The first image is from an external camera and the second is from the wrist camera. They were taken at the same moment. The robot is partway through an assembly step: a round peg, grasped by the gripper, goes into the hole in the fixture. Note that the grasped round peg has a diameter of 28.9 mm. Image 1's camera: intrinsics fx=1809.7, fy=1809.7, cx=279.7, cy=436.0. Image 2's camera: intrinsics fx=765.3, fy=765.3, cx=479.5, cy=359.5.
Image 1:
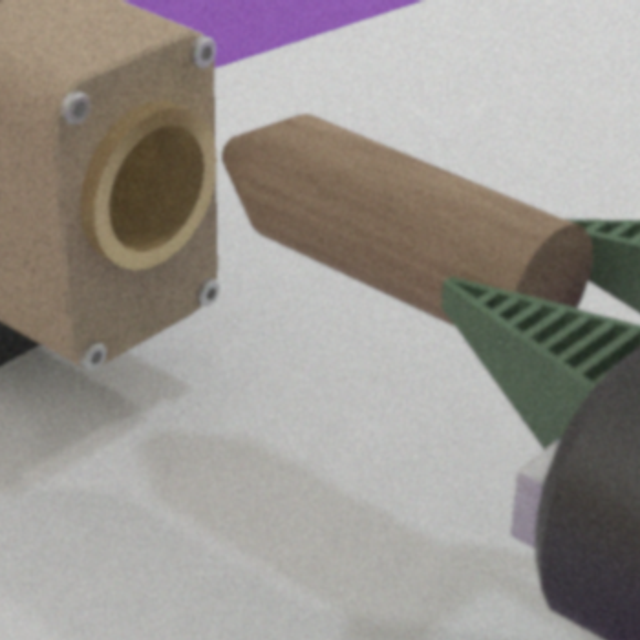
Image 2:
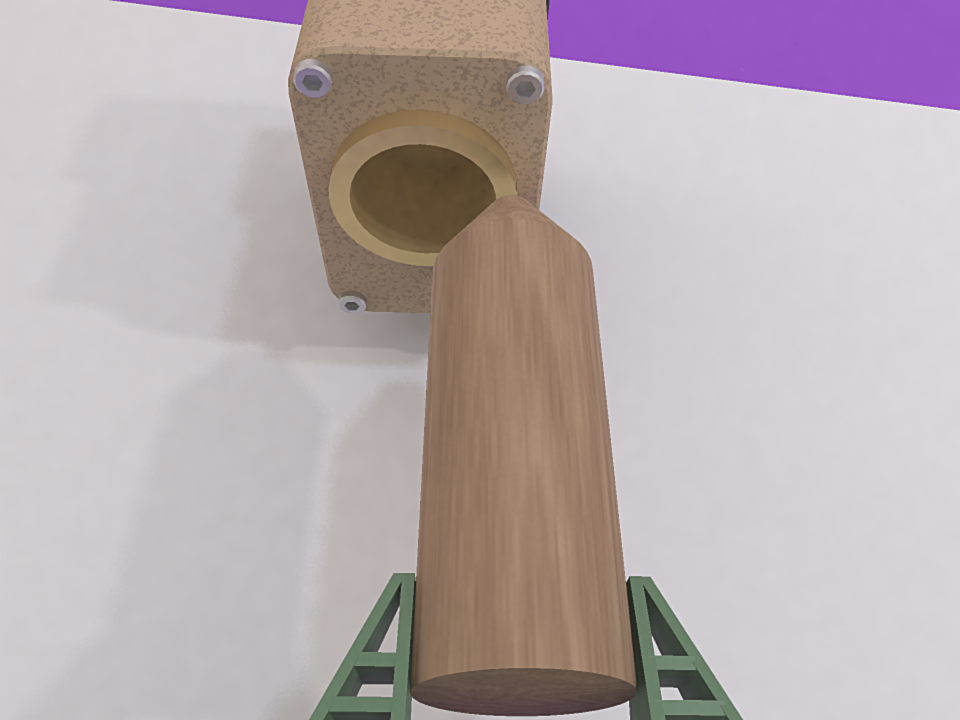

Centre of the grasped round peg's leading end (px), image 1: x=232, y=151
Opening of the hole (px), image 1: x=157, y=189
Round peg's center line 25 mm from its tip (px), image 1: x=315, y=188
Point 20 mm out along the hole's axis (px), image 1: x=221, y=220
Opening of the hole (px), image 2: x=423, y=203
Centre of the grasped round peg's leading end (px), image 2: x=510, y=209
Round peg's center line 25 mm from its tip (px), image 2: x=513, y=310
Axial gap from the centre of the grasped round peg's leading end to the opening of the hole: 0.67 cm
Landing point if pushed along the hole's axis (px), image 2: x=510, y=185
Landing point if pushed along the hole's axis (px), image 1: x=211, y=141
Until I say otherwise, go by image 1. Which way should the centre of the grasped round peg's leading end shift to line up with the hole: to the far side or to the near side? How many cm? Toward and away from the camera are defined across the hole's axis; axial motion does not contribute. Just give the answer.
1.05 cm to the near side
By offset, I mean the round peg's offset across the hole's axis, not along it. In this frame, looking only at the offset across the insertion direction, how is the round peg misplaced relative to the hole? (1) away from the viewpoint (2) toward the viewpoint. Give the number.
1
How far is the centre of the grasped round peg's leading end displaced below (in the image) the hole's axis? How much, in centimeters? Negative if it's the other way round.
-1.48
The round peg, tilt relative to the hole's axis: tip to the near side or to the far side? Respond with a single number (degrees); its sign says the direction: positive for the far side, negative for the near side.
0
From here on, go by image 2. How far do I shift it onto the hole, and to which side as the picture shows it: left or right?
17.3 mm to the left
